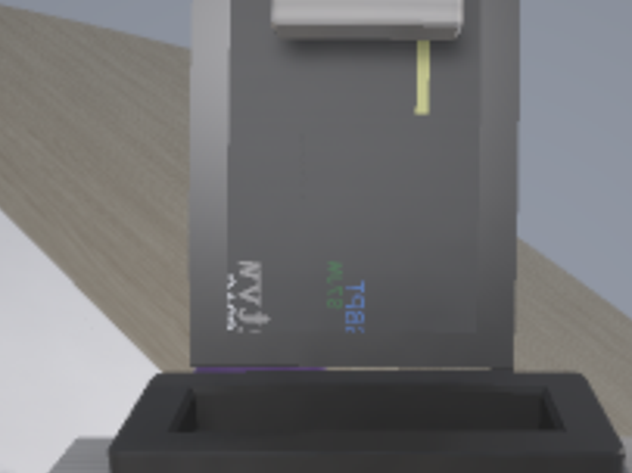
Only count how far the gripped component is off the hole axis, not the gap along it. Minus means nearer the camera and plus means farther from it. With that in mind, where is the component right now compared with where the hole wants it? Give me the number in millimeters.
+7.8 mm
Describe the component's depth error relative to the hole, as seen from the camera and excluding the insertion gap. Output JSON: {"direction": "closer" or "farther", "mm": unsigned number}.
{"direction": "farther", "mm": 7.8}
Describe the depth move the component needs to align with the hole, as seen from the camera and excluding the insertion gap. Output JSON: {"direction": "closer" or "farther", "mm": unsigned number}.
{"direction": "closer", "mm": 7.8}
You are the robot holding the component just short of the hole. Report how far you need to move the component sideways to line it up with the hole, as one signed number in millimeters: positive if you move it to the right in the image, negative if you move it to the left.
+2.1 mm
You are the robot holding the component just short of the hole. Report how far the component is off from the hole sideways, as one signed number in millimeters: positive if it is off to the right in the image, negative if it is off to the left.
-2.1 mm
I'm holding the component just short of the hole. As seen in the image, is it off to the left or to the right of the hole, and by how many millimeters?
To the left, 2.1 mm
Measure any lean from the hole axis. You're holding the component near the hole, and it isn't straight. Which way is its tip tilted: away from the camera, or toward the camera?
toward
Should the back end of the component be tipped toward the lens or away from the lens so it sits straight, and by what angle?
Toward the lens, 12°
